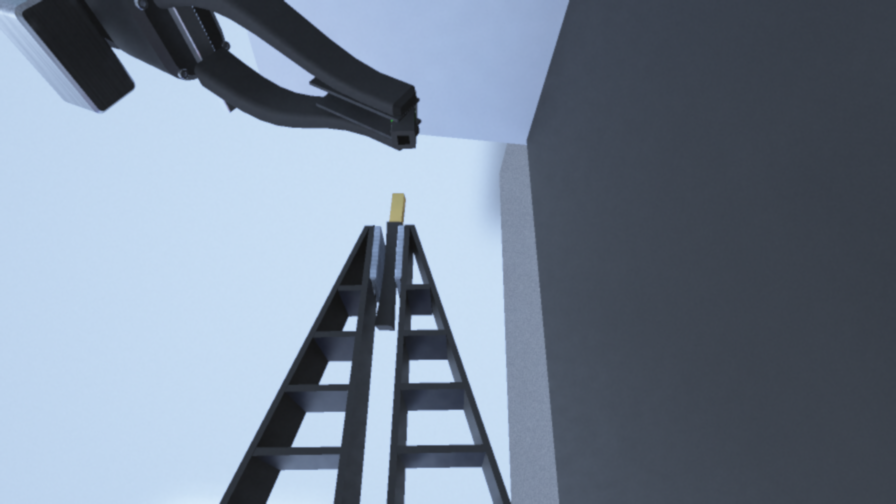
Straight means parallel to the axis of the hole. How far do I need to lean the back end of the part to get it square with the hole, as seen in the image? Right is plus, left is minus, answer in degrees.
2°
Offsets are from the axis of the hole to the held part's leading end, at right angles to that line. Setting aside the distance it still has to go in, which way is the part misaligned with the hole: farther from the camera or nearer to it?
Nearer
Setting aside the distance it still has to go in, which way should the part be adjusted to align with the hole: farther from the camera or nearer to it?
Farther
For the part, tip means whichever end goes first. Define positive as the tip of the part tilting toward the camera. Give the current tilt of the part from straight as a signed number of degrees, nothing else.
10
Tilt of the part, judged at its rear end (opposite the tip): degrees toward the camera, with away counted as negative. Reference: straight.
-10°
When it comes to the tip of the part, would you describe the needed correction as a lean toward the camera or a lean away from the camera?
Away
